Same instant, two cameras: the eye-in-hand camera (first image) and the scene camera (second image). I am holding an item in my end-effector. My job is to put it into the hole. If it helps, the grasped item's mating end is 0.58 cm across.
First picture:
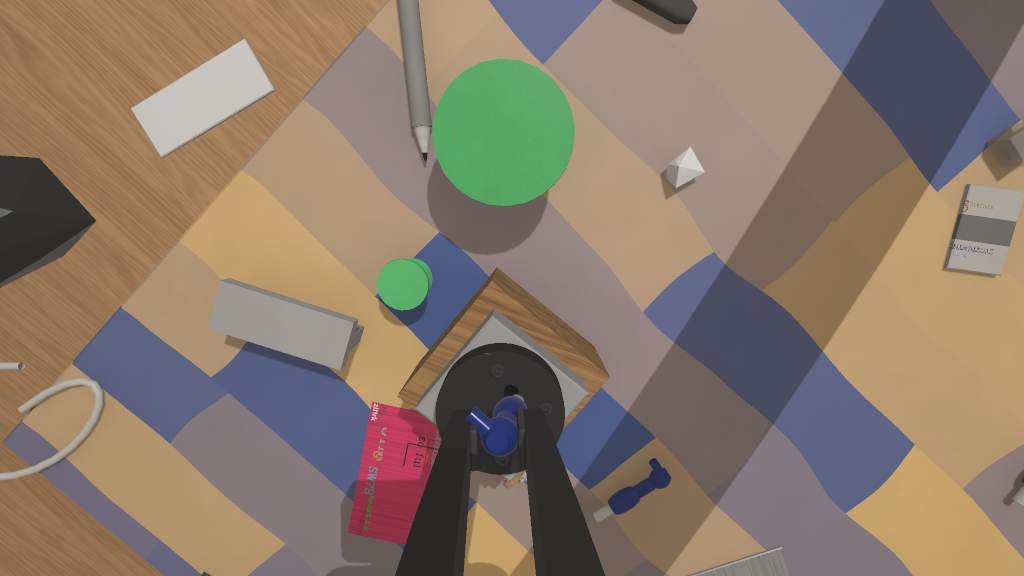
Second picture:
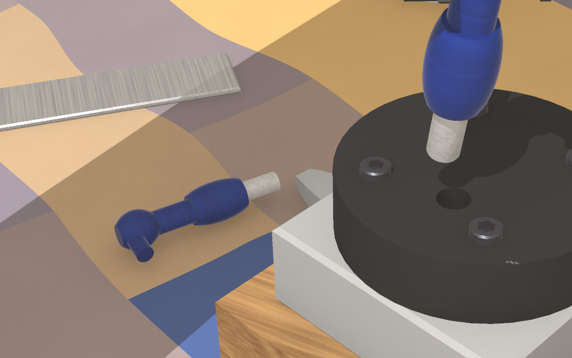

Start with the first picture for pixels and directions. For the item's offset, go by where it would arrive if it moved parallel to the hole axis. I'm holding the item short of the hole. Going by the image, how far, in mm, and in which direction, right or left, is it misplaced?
2.4 mm, right

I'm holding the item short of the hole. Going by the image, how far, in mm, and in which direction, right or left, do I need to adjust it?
2.4 mm, left

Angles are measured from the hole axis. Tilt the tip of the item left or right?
Left

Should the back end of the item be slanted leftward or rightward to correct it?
It should be slanted rightward.

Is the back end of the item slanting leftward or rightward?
It slants leftward.

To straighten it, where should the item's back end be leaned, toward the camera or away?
It should be leaned away from the camera.
